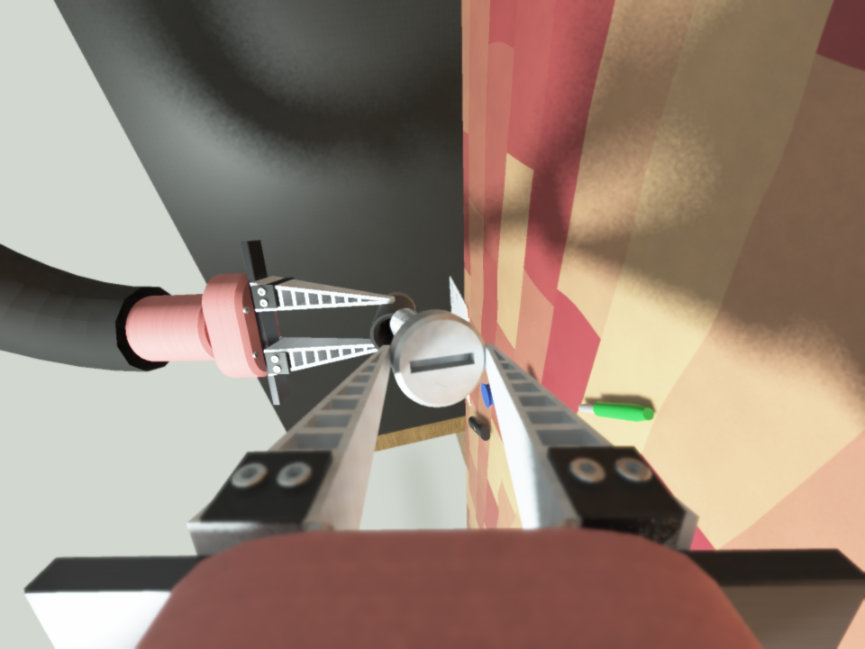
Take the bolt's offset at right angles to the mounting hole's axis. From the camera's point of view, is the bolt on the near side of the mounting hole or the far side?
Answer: The near side.
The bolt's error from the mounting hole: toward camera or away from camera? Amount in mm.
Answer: Toward camera, 11 mm.
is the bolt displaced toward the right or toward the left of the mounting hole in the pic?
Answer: toward the right
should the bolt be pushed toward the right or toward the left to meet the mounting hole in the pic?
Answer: toward the left
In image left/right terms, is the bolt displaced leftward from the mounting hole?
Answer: No
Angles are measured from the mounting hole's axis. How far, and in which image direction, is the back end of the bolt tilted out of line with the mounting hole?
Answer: 9.5° to the right
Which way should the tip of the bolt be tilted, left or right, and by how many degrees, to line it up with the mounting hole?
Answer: Right, 9.5 degrees
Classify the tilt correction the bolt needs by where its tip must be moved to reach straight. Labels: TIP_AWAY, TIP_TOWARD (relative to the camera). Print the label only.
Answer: TIP_TOWARD
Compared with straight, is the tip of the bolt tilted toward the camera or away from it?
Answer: The tip is tilted 7.8° away from the camera.
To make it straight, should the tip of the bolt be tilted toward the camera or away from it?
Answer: The tip should be tilted 7.8° toward the camera.
